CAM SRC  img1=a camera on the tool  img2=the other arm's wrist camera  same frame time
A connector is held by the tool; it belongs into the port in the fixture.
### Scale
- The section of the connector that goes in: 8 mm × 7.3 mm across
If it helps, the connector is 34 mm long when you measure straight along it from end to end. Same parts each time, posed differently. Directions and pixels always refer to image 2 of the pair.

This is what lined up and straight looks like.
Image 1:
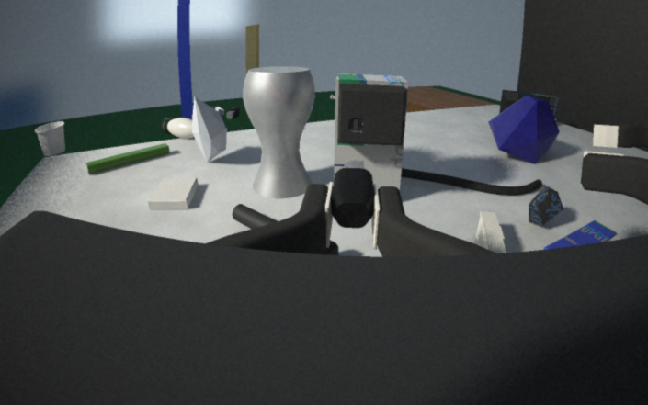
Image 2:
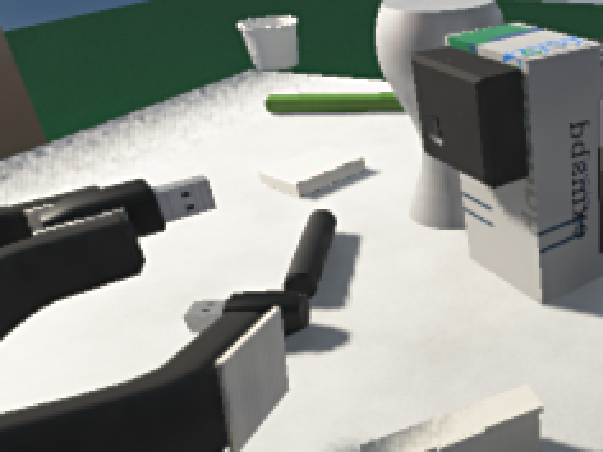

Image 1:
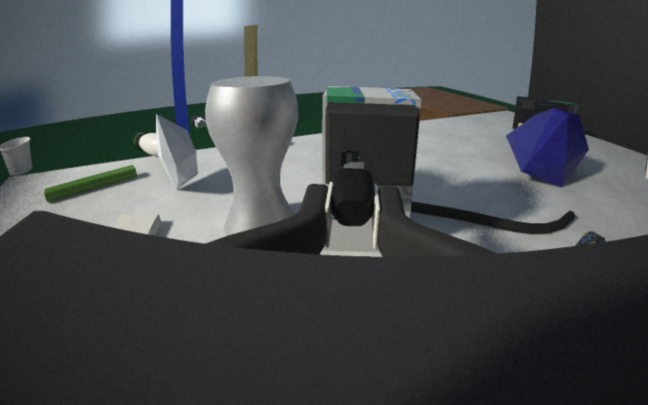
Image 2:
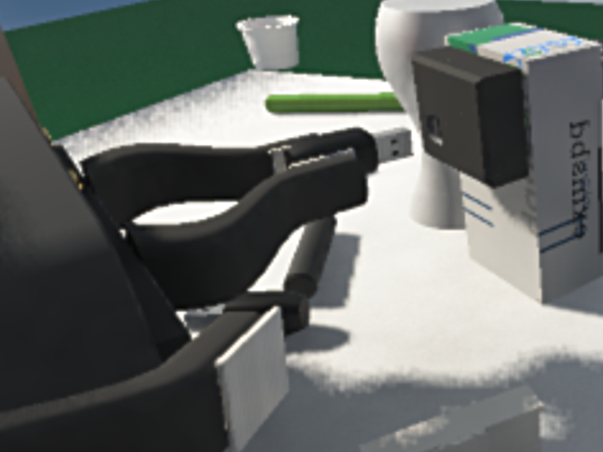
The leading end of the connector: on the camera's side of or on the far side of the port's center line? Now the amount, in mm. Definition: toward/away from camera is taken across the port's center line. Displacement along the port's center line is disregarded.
1.7 mm to the camera's side
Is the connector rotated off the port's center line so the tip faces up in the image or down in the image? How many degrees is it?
2 degrees down
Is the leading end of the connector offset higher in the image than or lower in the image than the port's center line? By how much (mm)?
1.2 mm lower
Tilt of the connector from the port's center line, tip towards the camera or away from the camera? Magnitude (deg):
1 degree away
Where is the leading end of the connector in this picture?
(406, 139)

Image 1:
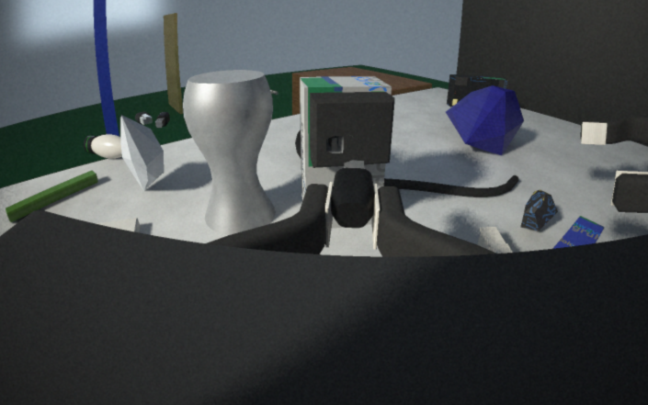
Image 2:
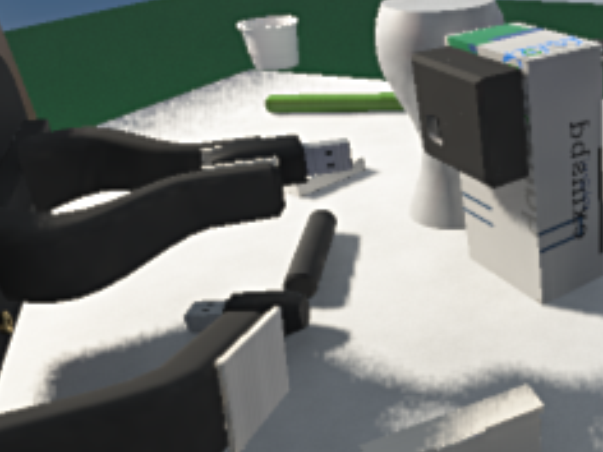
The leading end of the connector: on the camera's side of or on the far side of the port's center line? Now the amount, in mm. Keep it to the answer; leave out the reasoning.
2.4 mm to the camera's side
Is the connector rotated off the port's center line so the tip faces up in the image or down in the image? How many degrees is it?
8 degrees down
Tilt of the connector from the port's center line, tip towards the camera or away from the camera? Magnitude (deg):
12 degrees towards
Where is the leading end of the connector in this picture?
(349, 151)

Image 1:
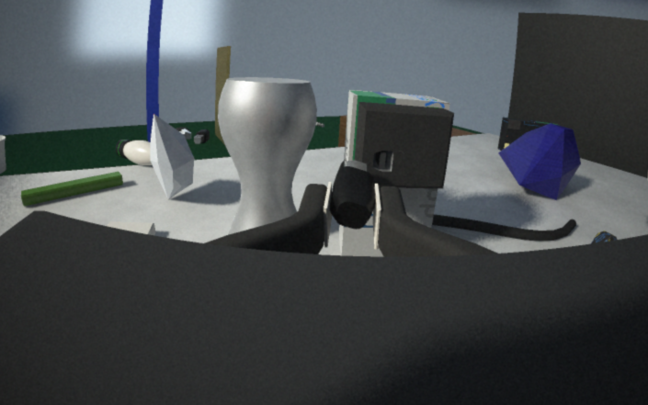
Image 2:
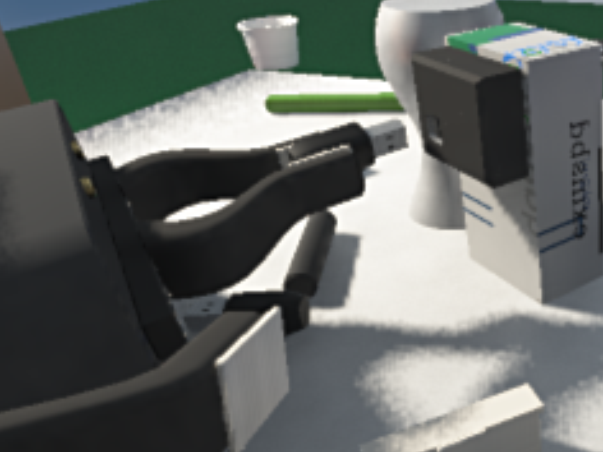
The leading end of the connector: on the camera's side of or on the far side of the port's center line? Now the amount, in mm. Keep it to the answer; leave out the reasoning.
11.9 mm to the far side
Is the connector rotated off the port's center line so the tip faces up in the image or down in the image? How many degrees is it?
3 degrees up
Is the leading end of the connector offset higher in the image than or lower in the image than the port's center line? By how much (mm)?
1.7 mm higher
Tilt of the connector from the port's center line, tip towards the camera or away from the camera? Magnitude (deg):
6 degrees towards
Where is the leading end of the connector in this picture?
(402, 131)

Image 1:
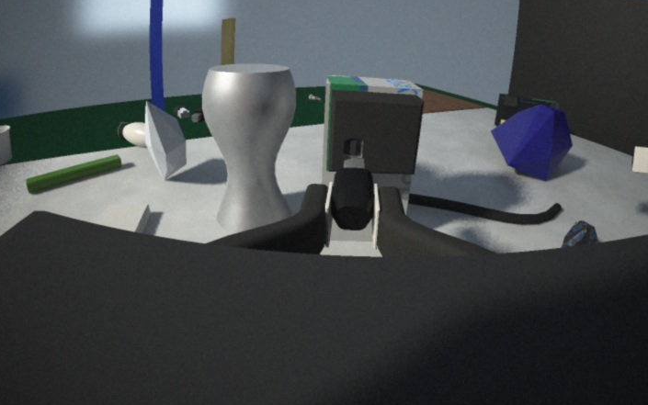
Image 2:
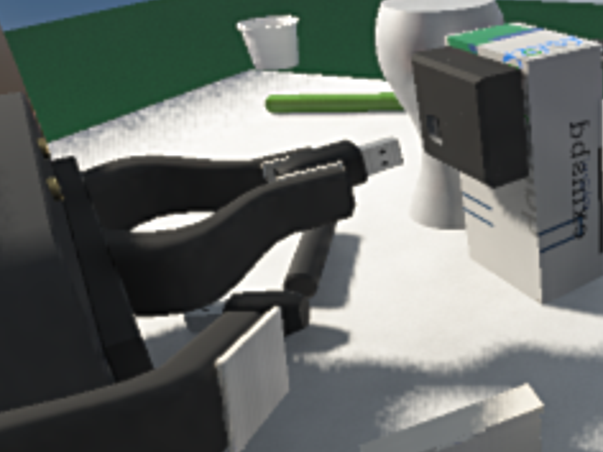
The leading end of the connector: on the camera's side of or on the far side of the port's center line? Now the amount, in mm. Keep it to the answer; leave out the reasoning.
1.4 mm to the far side
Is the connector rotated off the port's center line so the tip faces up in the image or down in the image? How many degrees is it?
1 degree up
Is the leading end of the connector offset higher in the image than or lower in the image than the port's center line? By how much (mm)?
2.9 mm lower
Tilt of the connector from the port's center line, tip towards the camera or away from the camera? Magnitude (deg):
5 degrees towards
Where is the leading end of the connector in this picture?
(396, 148)

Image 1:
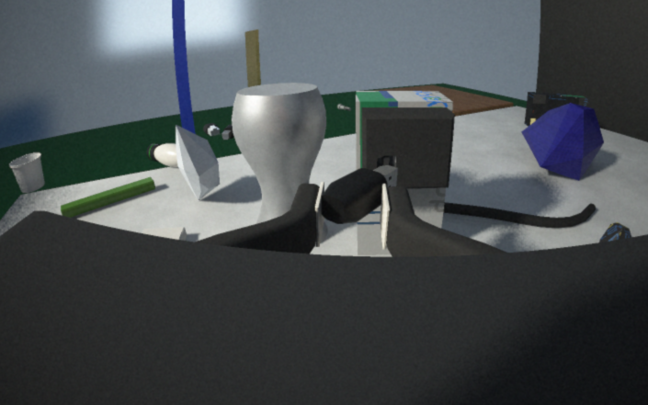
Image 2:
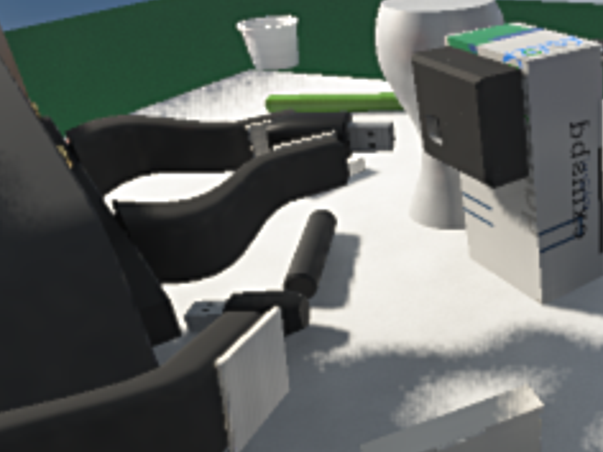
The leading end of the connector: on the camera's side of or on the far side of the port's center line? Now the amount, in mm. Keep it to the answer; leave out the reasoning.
0.3 mm to the camera's side
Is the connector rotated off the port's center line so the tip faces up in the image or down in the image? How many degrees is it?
14 degrees down
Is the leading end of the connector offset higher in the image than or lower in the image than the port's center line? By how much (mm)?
1.3 mm higher
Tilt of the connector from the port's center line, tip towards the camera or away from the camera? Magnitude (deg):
32 degrees towards
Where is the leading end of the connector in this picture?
(393, 134)
